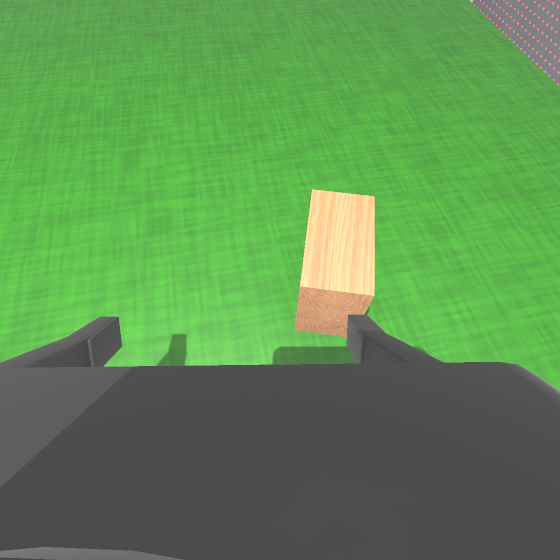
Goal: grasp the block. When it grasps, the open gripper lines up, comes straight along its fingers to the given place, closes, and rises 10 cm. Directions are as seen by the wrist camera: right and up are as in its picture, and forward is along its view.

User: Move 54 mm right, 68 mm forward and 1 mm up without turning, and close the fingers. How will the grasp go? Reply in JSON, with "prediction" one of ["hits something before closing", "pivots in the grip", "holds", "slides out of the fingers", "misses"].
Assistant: {"prediction": "holds"}
